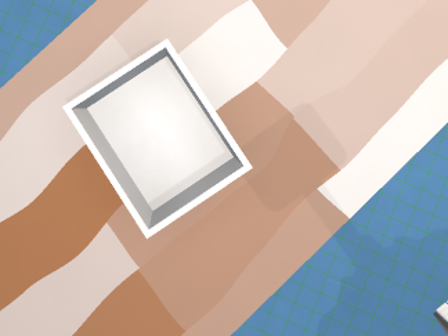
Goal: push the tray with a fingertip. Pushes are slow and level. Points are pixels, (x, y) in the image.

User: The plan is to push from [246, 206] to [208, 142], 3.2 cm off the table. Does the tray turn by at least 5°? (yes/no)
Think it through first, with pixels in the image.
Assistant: In the image, it goes mostly up.
The center of mass is at [159, 134].
The push's line passes right of the center of mass.
Pushing up, right of the center of mass, turns it counterclockwise.
Answer: yes
